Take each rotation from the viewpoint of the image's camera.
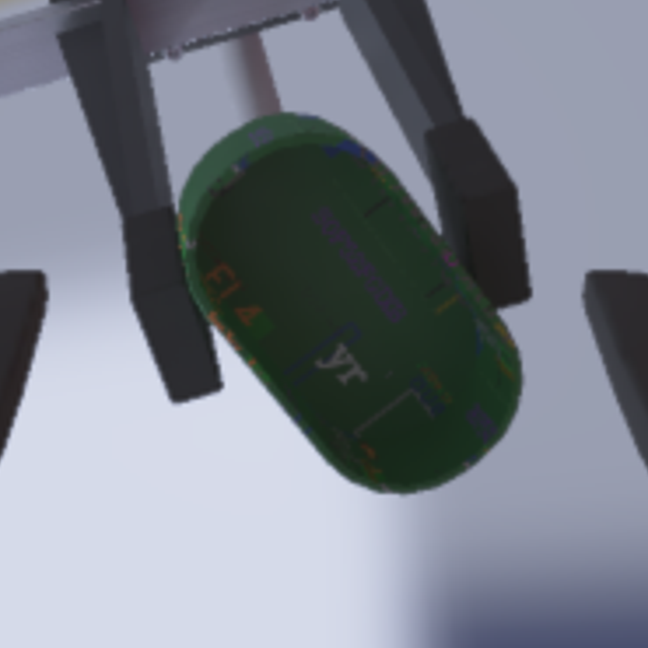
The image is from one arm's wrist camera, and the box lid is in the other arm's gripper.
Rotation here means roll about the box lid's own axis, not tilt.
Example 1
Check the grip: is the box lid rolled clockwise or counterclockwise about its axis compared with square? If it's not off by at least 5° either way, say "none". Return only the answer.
Counterclockwise
